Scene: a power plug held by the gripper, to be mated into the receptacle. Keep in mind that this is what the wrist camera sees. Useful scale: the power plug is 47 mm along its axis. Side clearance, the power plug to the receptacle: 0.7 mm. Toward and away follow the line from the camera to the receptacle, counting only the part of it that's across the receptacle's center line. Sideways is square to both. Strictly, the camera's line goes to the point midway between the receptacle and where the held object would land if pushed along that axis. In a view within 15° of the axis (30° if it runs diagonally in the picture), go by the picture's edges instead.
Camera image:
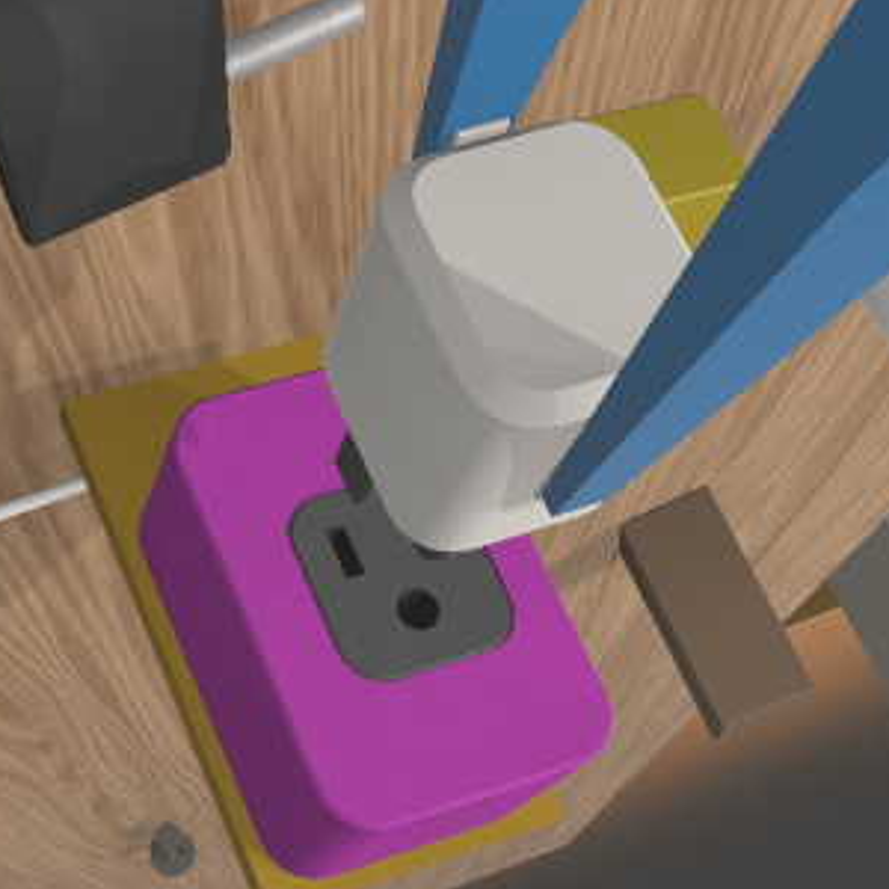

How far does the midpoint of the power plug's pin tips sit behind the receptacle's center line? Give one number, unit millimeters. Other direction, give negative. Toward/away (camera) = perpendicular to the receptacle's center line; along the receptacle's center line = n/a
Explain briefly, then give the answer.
Leading end at (412, 503), receptacle at (400, 572)
Gap along the axis ≈ 23.8 mm
Pushed straight in, it lands at (350, 587)
Its miss has a component of 42.1 px toward the viewer
Scale that way ≈ 6.38 px/mm
Offset = 42.1 / 6.38 = 6.6 mm
Answer: -6.6
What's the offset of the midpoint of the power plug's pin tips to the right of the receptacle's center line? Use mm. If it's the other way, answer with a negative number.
-4.2
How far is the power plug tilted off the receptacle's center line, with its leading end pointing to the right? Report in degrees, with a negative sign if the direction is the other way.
3
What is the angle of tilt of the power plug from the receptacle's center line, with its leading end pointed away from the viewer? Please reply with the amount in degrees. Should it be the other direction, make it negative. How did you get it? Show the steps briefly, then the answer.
Leading end at (412, 503)
30 mm back along its center line: (497, 361)
If it were straight, that would be at (518, 361)
The difference has a component of 12.0 px toward the viewer
At about 8.12 px/mm, that's 12.0 / 8.12 = 1.5 mm
Its tail end leans asin(1.5 / 30) = 3° that way, so its leading end points away from the viewer
Answer: 3
